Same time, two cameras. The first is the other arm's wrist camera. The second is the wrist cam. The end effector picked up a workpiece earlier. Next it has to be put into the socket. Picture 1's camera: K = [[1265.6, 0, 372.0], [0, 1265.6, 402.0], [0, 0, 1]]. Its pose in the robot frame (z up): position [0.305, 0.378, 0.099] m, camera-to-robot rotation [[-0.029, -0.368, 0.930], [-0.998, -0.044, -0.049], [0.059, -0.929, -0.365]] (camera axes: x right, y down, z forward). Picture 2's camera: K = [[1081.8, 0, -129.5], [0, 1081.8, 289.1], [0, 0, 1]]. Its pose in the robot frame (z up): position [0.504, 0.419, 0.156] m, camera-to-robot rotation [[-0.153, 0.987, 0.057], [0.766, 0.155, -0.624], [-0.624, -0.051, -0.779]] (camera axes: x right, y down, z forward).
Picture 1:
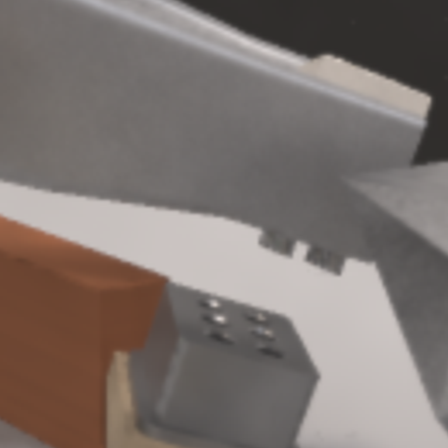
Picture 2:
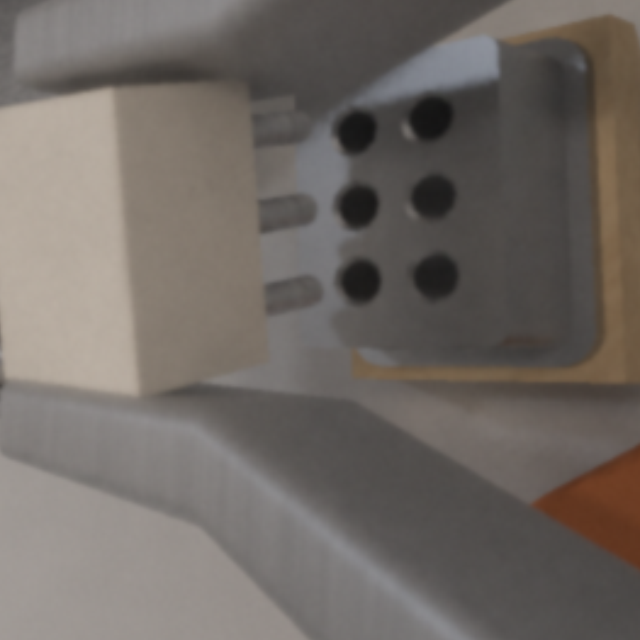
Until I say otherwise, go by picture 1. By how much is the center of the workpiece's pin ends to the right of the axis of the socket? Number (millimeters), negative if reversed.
+5
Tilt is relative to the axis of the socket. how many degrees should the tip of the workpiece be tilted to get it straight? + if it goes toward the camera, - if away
-11°
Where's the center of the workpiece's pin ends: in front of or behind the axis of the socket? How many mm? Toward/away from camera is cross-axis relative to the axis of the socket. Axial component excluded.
behind, 3 mm
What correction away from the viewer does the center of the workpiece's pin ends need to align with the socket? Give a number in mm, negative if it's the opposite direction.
-3
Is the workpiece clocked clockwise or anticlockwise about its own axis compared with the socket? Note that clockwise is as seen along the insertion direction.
clockwise
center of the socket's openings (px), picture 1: (239, 327)
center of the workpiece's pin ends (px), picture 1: (297, 259)
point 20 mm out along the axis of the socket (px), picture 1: (281, 207)
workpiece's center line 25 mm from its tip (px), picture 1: (351, 106)
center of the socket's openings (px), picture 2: (391, 201)
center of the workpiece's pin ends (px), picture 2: (268, 211)
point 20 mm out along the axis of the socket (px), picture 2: (269, 183)
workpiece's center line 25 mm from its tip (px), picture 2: (85, 241)
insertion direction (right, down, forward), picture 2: [0.83, 0.04, 0.55]
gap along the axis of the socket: 13 mm
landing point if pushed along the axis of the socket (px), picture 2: (343, 220)
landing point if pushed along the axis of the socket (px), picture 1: (271, 333)
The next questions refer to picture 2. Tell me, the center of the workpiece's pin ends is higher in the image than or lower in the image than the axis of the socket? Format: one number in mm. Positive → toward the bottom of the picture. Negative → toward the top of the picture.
+3
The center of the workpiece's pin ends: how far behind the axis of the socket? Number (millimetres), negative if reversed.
+5
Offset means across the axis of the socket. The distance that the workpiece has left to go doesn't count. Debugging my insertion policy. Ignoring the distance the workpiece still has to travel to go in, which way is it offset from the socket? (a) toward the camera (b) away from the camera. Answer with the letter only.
b
